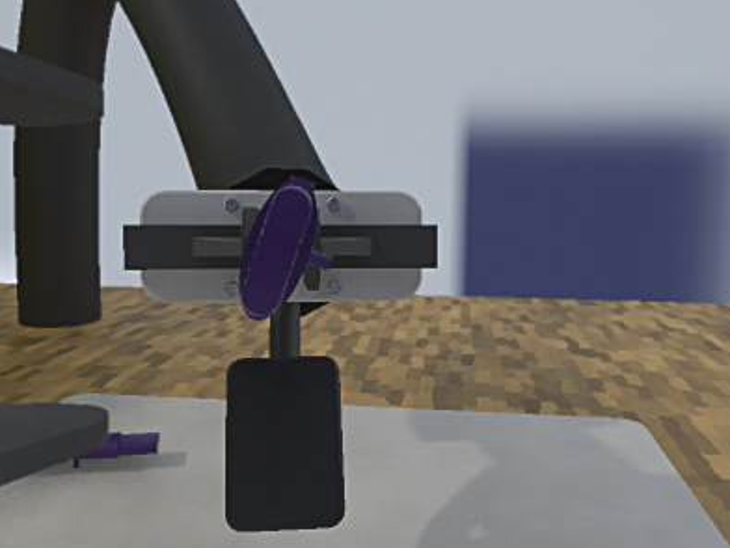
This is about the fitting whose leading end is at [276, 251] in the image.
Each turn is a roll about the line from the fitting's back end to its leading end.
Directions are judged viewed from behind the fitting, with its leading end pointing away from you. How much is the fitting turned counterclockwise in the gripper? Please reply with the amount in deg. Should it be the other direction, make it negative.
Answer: 19
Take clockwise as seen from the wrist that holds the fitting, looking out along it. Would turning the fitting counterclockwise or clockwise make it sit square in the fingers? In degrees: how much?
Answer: Clockwise, 19°
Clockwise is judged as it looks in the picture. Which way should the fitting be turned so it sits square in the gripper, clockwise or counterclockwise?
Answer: Counterclockwise
